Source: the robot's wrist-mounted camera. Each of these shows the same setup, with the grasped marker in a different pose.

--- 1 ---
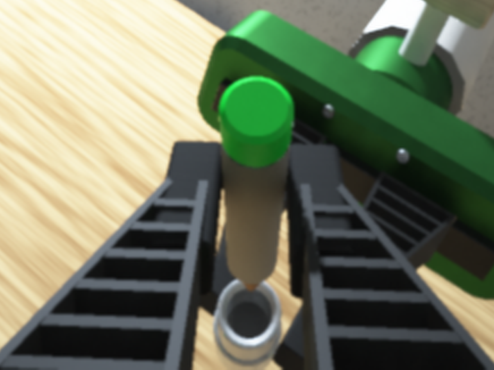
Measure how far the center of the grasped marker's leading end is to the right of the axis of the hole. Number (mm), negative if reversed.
0.4

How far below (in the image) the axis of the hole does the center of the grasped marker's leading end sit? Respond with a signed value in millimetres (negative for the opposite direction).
-4.6

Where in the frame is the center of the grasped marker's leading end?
(251, 290)

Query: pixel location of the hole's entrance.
(249, 312)

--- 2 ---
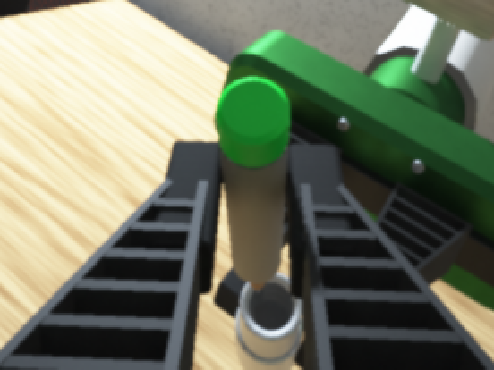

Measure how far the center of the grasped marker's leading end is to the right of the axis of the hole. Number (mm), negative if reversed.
-4.1

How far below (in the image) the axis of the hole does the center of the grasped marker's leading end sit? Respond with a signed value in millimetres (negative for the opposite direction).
-1.5

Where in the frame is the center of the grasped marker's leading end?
(257, 289)

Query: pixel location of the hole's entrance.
(271, 304)

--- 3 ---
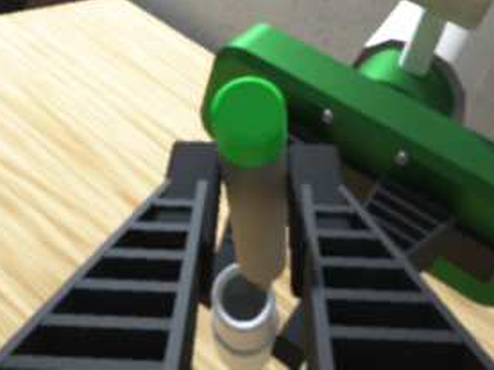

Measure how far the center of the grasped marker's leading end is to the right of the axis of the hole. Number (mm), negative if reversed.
6.1

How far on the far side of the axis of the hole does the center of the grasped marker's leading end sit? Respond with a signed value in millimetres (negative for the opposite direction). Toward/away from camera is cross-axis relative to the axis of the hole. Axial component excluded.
0.4

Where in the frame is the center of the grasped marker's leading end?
(265, 289)

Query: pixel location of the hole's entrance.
(243, 296)

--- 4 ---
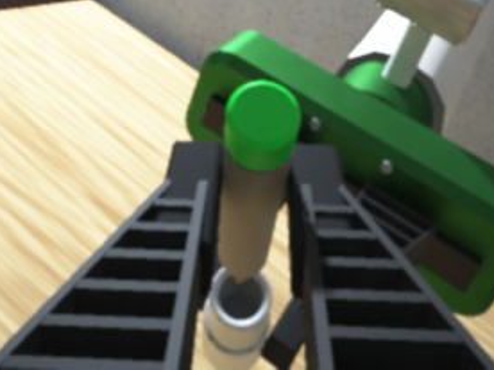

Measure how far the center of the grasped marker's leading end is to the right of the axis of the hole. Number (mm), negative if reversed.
-1.2

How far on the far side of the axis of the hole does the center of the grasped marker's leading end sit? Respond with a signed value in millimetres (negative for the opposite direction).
1.0

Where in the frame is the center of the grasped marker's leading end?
(239, 281)

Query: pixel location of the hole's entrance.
(241, 294)

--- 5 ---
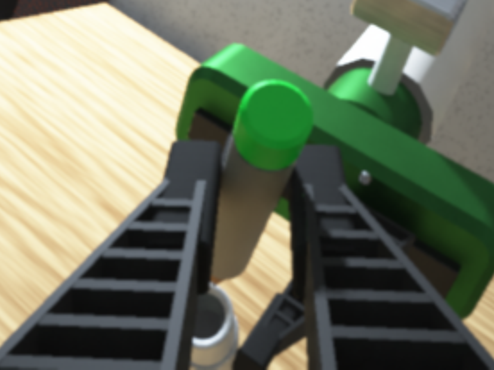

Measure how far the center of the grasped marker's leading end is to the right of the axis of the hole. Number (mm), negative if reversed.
3.8

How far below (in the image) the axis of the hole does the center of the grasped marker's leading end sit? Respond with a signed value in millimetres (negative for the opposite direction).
-2.5

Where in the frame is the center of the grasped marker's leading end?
(214, 283)

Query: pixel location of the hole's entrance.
(203, 314)

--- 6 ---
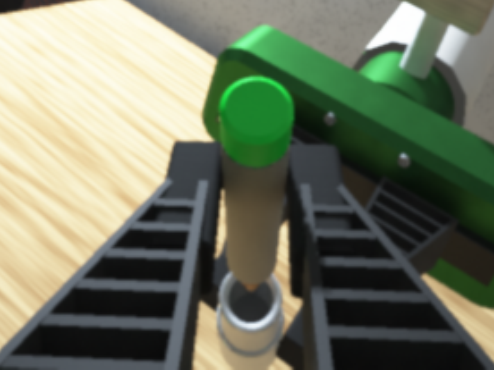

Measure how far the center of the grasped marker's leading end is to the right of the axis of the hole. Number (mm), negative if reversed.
0.0

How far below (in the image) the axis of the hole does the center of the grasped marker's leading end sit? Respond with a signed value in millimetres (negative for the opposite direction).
0.0

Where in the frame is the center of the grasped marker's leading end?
(251, 290)

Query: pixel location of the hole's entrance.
(250, 297)
